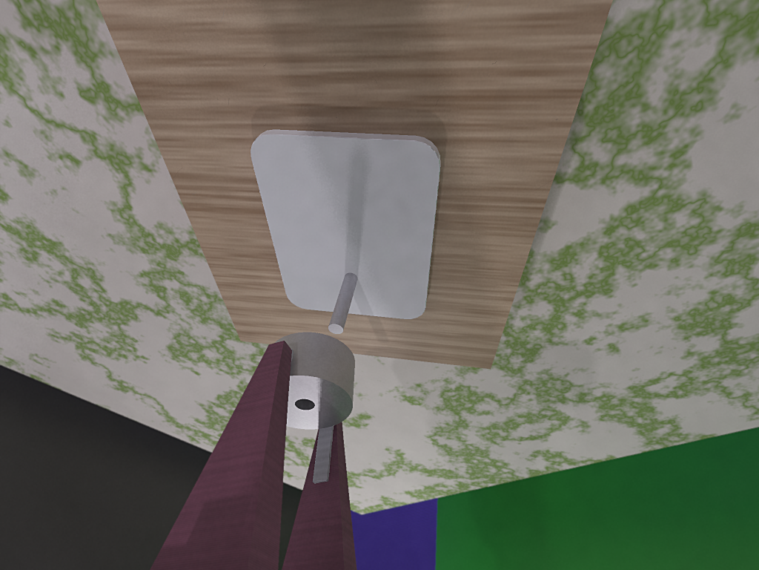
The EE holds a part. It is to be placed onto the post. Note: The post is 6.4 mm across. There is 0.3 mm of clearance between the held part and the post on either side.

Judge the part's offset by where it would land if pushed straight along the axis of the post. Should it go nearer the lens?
Yes
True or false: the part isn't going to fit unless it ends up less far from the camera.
True
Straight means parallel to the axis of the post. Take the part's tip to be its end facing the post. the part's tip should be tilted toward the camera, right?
yes
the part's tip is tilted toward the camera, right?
no
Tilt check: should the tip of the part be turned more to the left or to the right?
right
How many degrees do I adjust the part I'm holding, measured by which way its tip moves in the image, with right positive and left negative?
7°
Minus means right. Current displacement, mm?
5 mm
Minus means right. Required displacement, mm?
-5 mm
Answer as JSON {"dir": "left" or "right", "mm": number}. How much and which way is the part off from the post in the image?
{"dir": "left", "mm": 5}
